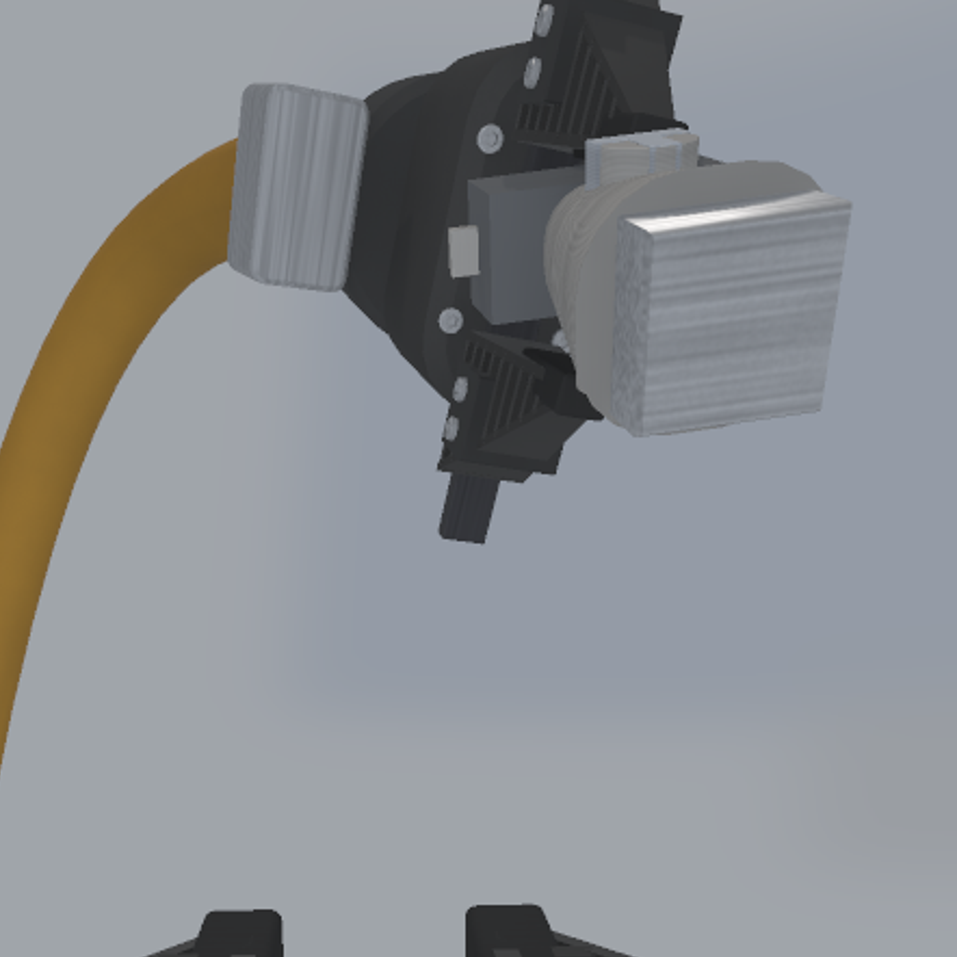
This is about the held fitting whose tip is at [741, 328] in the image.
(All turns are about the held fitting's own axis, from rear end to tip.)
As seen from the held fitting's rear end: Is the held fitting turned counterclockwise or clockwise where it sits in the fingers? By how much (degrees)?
clockwise, 17.0 deg
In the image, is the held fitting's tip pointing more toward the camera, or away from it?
toward
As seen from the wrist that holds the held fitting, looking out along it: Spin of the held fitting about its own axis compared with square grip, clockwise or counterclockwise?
clockwise
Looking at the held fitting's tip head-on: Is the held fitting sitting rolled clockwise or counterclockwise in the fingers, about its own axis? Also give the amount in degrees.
counterclockwise, 17.0 deg
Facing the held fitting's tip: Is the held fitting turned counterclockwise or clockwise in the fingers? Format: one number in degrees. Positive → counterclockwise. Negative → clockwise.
17.0
